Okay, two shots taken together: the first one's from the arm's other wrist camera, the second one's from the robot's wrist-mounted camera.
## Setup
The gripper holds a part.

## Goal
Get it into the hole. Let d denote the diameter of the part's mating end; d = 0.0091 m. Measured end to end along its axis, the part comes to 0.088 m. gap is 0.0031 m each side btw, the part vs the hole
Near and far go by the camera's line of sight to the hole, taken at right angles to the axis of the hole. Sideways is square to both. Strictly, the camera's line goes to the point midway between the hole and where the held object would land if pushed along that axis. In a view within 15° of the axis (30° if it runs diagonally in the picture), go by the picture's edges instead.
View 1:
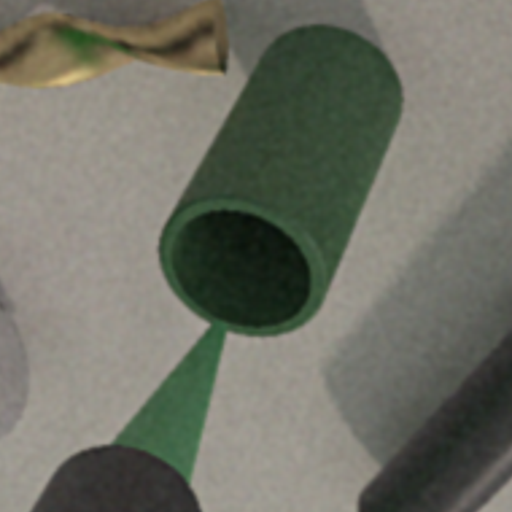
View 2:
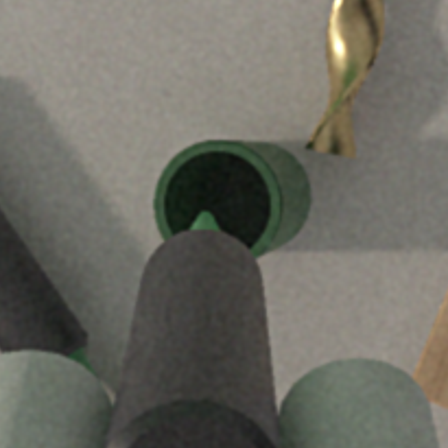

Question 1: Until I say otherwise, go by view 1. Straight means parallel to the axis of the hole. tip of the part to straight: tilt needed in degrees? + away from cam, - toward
-14°
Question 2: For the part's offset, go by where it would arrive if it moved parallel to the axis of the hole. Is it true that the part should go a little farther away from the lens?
Yes
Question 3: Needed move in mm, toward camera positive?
-1.3 mm
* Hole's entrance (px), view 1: [240, 270]
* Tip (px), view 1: [218, 329]
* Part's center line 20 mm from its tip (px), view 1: [168, 428]
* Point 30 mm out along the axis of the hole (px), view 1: [143, 466]
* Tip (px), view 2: [205, 218]
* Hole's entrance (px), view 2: [217, 205]
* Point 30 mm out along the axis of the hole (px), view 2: [172, 215]
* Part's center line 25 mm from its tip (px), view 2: [203, 266]
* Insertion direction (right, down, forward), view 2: [0.11, -0.01, 0.99]
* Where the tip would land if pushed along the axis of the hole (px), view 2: [220, 214]
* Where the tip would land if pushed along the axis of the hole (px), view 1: [250, 264]
